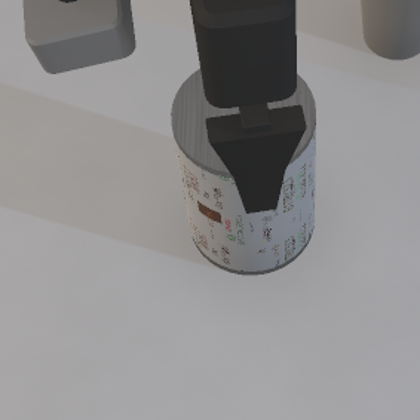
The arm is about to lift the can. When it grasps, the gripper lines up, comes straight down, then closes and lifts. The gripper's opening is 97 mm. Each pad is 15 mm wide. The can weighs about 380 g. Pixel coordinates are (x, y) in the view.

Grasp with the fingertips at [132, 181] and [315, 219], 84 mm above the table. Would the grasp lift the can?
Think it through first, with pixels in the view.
Way in: clear.
The fingers overlap it by 26 mm from their tips.
They meet a corner or a slope.
That's too steep for friction to hold.
Answer: No.
